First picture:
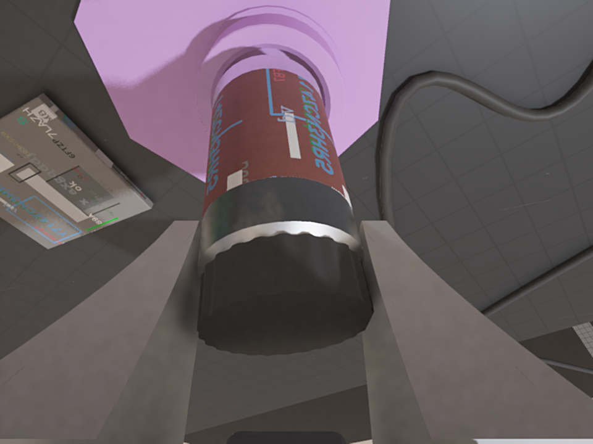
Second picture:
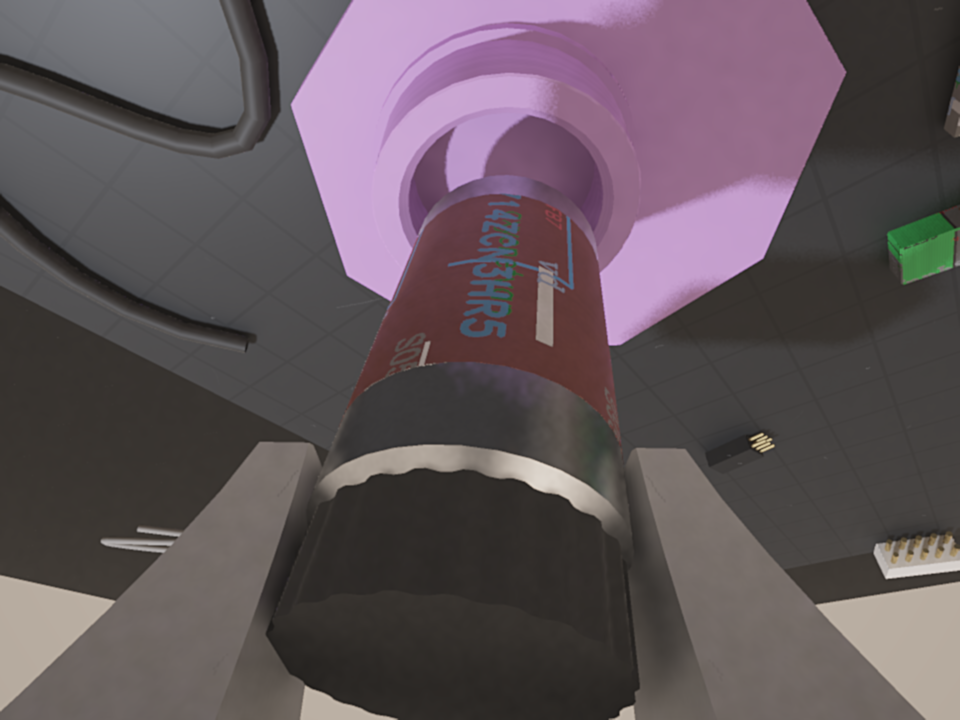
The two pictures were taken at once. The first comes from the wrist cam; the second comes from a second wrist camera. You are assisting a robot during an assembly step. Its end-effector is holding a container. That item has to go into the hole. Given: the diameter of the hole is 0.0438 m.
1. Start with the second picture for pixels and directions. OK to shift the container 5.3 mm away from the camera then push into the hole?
No. That move goes the wrong way. Swing the container's back end 5° right and 9° away from the camera, pivoting on its leading end. Move the container 5.3 mm towards the camera. Then slide it straight in.
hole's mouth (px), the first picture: [271, 109]
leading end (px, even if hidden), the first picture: [268, 106]
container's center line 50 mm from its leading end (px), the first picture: [277, 209]
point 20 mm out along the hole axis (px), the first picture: [267, 133]
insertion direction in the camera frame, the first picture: [0.00, -0.69, 0.72]
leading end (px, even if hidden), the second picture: [506, 259]
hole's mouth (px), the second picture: [505, 214]
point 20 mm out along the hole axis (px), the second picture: [507, 273]
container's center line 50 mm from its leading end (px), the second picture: [482, 429]
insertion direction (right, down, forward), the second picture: [0.01, -0.76, 0.64]
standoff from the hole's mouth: 9.0 mm
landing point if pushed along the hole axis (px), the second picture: [505, 234]
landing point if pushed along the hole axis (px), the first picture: [269, 96]
